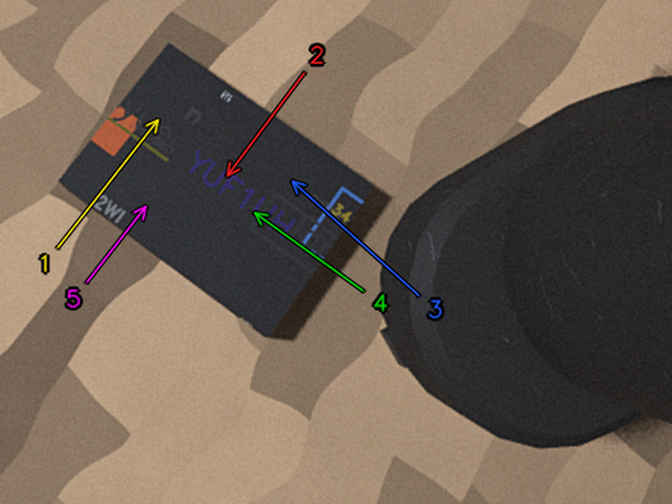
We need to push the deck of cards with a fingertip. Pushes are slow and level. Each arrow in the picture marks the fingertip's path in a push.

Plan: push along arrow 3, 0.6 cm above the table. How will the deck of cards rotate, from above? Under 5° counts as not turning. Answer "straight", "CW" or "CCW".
CCW
